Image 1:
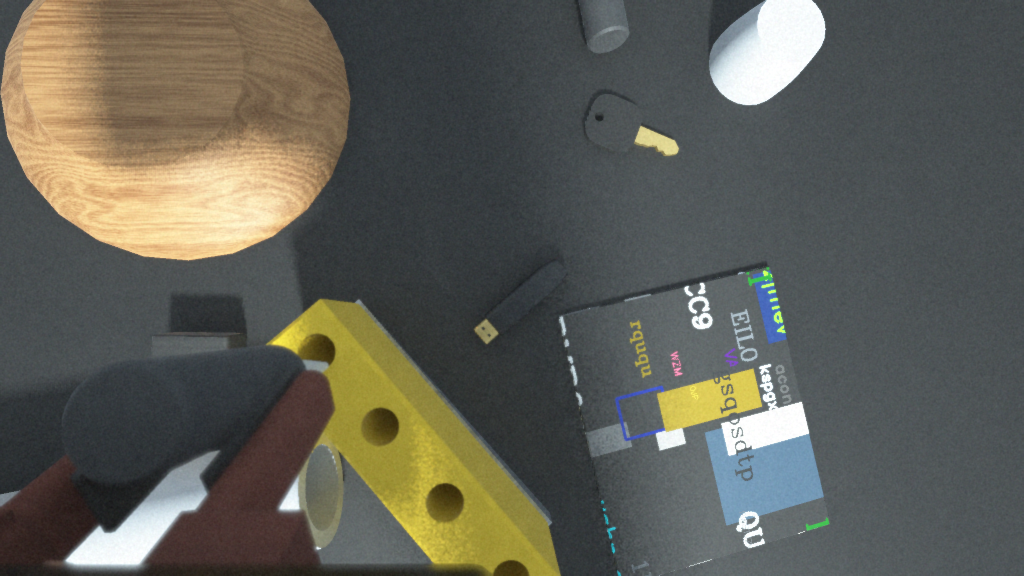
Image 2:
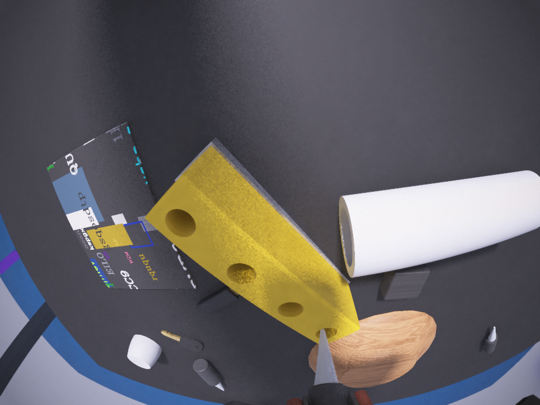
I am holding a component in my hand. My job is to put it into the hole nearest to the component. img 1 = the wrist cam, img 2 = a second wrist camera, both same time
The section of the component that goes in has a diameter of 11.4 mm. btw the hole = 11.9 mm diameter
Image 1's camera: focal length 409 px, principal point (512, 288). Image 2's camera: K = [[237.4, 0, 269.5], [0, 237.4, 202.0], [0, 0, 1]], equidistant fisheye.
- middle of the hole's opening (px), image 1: (316, 352)
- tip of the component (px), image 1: (324, 365)
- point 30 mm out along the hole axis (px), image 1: (261, 361)
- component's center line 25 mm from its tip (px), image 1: (287, 376)
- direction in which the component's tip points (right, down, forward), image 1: [-0.07, 0.08, 0.99]
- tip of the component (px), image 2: (322, 330)
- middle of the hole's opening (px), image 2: (326, 333)
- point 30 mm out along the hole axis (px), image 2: (333, 384)
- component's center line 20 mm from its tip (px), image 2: (325, 364)
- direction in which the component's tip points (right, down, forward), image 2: [0.07, -0.46, 0.88]
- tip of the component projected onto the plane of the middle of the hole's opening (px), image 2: (322, 329)
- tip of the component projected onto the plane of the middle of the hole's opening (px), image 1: (325, 365)
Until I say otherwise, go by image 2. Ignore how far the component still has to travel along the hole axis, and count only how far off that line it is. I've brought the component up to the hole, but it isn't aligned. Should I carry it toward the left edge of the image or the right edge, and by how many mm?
The right edge, 1.8 mm
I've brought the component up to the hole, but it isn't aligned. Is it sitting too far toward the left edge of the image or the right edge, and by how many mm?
The left edge, 1.8 mm
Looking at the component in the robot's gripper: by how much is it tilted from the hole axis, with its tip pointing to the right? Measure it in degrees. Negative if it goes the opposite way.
2.3
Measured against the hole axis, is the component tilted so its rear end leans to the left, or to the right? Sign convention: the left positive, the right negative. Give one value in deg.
2.3
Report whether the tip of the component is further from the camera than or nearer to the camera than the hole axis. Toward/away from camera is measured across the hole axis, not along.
nearer
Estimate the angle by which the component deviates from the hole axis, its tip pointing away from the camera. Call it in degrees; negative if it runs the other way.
0.7
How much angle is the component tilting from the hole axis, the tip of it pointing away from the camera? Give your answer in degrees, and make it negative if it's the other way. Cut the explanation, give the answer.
0.7
